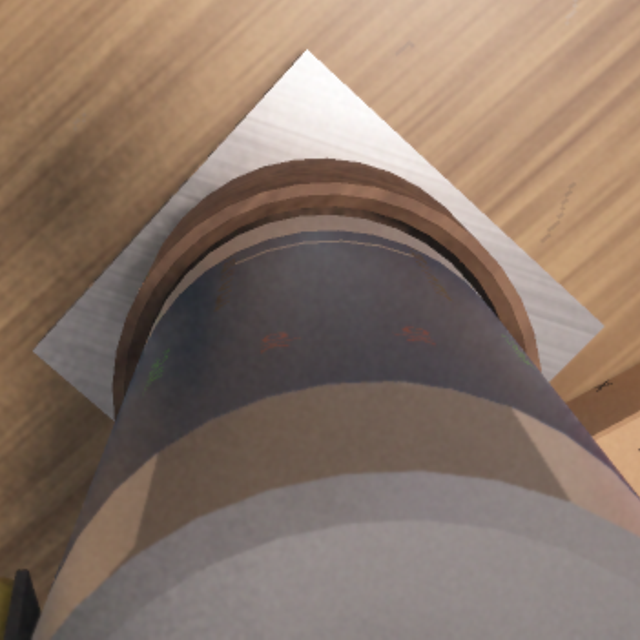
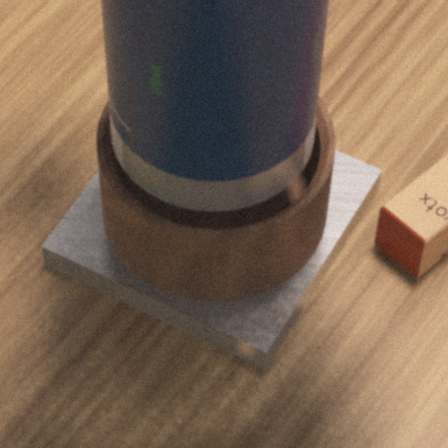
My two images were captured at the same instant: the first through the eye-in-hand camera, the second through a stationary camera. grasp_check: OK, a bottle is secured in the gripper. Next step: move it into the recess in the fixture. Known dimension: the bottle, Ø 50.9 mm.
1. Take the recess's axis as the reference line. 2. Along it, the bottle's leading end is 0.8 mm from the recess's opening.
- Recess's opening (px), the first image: (327, 395)
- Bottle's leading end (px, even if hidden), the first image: (322, 391)
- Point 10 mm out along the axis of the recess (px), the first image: (331, 420)
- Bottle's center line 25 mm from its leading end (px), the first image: (333, 462)
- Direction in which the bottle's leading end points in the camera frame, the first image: [0.00, -0.15, 0.99]
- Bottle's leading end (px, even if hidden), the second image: (212, 134)
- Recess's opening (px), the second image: (216, 138)
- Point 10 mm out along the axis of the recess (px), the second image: (216, 112)
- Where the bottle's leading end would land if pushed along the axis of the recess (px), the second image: (212, 136)
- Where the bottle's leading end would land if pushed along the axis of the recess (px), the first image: (322, 389)
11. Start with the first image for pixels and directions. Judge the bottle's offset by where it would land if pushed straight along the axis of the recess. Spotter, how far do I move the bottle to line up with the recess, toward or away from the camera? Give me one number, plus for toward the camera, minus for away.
-0.9 mm
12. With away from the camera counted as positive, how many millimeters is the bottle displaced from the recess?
-0.9 mm
